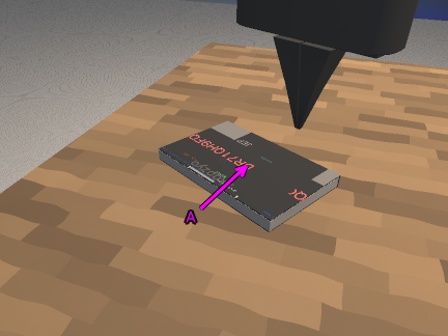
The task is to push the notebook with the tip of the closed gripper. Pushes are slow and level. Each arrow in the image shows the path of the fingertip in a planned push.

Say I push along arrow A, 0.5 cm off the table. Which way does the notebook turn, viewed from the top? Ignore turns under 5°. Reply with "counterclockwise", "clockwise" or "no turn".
no turn
